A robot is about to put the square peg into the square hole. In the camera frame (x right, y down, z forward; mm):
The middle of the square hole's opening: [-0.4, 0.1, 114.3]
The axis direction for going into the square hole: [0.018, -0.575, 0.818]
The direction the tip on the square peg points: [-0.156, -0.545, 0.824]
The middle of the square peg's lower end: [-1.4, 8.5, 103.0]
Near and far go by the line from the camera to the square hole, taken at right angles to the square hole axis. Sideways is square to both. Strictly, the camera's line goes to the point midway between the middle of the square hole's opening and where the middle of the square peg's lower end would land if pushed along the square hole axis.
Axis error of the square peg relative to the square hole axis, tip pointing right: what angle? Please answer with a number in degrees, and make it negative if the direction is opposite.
-10
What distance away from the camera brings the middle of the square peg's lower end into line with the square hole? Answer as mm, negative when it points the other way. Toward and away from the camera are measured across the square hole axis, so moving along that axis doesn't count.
-0.3
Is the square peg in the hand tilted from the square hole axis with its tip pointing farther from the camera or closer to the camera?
farther
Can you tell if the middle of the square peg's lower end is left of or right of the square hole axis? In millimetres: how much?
left, 0.7 mm
